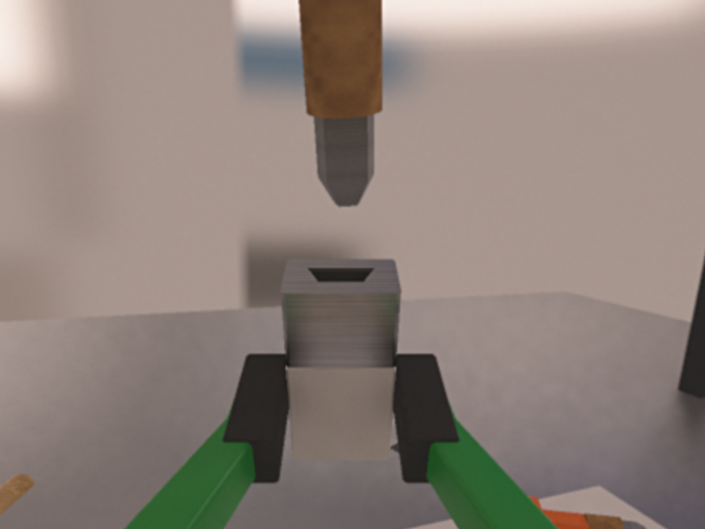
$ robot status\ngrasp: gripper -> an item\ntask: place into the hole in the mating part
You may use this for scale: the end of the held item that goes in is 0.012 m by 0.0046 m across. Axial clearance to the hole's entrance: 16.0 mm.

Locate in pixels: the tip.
(347, 204)
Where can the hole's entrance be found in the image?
(341, 274)
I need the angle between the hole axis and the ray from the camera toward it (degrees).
64 degrees
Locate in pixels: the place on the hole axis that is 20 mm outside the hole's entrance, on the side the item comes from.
(341, 187)
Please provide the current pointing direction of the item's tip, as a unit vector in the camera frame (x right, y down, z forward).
[0.04, 0.84, 0.54]
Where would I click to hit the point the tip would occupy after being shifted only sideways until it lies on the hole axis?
(341, 206)
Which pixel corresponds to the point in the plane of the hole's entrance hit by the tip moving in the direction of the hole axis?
(347, 272)
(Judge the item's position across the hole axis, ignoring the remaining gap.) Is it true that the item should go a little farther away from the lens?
No
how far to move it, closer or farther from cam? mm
closer, 1 mm
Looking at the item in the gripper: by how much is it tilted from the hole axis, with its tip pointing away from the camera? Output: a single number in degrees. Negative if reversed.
+1
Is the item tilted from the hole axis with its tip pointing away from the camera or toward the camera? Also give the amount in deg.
Away, 1 degree
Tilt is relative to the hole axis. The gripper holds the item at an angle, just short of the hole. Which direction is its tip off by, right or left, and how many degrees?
Right, 2 degrees
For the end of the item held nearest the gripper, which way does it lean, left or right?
left
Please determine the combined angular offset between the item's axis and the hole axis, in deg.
3 degrees
